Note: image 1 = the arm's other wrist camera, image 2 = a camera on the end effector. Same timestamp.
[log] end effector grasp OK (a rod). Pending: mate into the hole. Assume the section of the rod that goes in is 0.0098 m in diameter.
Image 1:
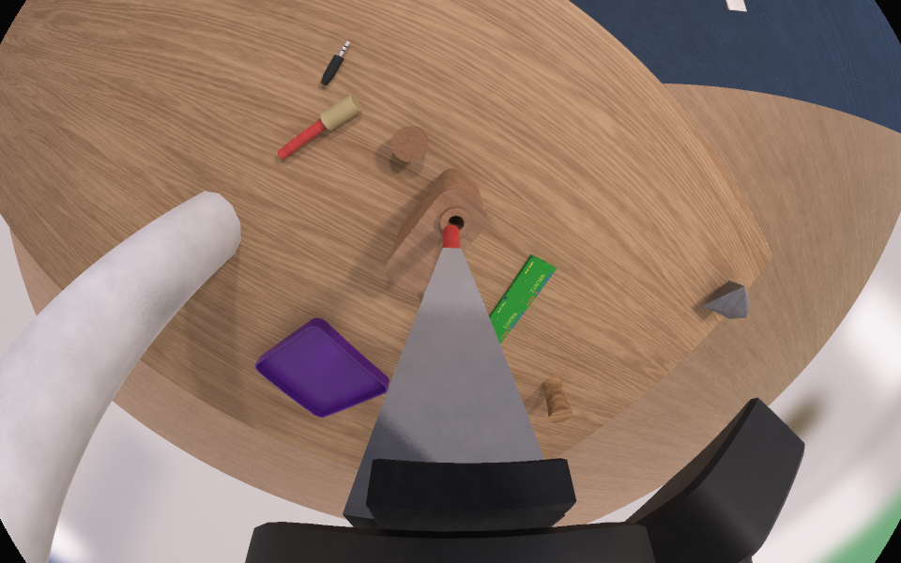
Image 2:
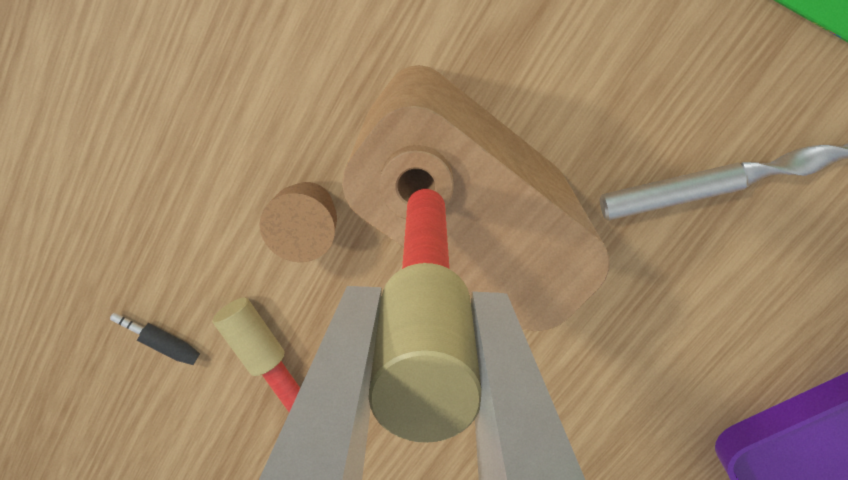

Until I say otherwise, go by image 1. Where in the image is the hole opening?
[455, 223]

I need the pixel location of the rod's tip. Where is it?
[451, 231]

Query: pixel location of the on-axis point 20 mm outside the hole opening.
[456, 236]

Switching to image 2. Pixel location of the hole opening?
[416, 187]

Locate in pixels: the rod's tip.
[426, 205]

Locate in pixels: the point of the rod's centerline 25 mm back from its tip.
[425, 246]

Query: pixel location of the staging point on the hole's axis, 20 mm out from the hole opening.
[414, 215]

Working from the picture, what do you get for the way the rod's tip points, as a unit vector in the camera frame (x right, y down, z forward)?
[0.01, -0.42, 0.91]

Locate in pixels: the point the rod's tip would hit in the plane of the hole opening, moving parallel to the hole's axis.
[426, 197]

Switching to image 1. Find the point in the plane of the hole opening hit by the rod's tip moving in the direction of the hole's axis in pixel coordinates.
[451, 227]

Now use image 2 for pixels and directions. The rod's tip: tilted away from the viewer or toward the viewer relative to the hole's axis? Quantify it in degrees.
0 deg

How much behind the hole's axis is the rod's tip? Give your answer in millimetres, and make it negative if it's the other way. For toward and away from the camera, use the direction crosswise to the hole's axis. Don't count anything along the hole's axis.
2.8

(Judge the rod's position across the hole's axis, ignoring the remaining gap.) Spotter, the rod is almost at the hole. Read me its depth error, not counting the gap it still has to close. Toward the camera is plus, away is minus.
-2.8 mm

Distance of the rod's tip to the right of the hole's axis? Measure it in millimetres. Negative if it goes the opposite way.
2.8

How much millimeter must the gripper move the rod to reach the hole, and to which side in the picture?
2.8 mm to the left
